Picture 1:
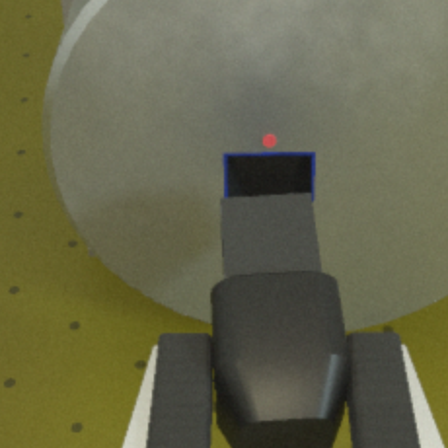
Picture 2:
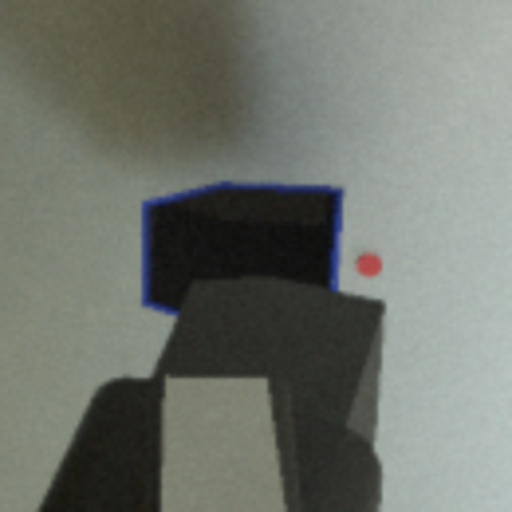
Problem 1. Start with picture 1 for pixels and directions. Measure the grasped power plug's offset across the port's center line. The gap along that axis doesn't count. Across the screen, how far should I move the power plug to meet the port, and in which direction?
1 mm to the right

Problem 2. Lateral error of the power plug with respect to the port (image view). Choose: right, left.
Left

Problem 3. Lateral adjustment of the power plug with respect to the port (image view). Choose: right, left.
Right

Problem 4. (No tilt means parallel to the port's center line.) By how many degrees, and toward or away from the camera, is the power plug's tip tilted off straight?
15 degrees, toward the camera.

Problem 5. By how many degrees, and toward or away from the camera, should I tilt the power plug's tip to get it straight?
15 degrees, away from the camera.

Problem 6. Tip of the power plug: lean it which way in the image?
Right

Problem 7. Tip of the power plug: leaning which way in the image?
Left

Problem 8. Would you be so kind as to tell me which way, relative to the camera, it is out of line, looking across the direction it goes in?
Toward the camera

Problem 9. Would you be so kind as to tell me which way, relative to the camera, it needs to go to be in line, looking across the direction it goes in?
Away from the camera

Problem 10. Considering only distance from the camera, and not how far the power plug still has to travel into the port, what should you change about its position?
Move it farther from the camera
